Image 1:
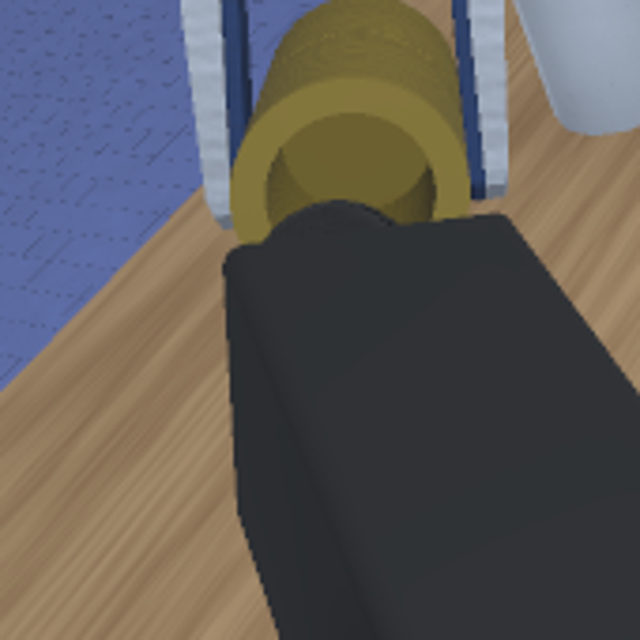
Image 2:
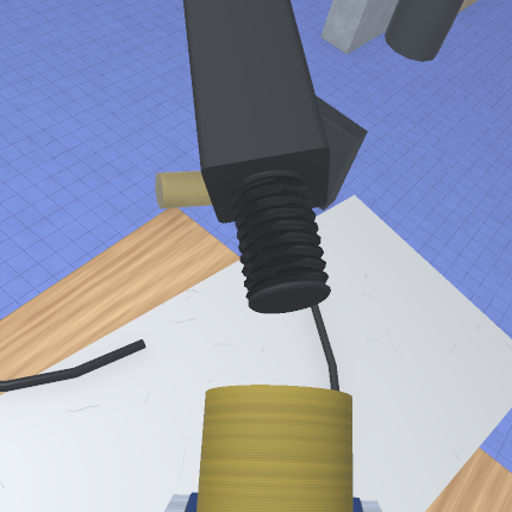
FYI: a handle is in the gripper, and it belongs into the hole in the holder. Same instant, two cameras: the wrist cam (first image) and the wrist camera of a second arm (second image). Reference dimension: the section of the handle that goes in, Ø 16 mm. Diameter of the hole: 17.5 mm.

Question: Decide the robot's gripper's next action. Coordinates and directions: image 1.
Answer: Tilt the handle's back end 11° to the left, pivoting on its leading end. Shift the handle 0.8 mm to the right and 3.0 mm toward the viewer. Then guide it straight in.
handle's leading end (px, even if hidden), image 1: (332, 278)
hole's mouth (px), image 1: (350, 195)
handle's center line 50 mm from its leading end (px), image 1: (449, 507)
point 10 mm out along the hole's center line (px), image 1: (347, 224)
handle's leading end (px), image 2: (290, 301)
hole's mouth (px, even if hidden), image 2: (278, 395)
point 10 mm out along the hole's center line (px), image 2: (280, 337)
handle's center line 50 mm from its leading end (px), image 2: (249, 80)
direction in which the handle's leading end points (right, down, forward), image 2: [0.17, 0.93, -0.34]
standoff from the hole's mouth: 17.5 mm
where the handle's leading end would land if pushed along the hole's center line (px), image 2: (287, 398)
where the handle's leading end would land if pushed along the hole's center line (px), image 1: (339, 222)

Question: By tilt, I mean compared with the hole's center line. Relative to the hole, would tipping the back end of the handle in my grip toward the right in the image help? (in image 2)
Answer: Yes

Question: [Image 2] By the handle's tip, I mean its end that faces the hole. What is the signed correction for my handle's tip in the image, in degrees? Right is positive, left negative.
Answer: -12°
